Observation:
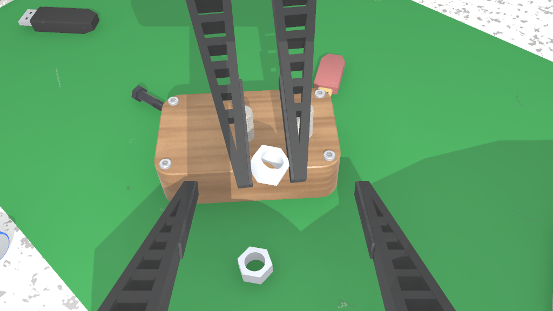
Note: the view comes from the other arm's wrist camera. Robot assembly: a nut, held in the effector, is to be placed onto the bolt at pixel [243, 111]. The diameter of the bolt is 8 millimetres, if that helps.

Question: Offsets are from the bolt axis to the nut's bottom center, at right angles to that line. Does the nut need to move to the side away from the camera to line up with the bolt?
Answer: Yes
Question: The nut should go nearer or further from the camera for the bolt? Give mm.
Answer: Further, 36.8 mm.
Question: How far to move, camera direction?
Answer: 36.8 mm away from the camera.
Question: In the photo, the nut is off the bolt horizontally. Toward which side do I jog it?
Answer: The left side
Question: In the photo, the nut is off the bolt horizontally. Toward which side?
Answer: The right side
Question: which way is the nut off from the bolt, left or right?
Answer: right
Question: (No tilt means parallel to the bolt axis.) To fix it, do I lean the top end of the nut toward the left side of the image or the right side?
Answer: Left side
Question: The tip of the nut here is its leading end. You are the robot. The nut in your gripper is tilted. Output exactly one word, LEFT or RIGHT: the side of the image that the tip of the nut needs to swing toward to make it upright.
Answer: RIGHT
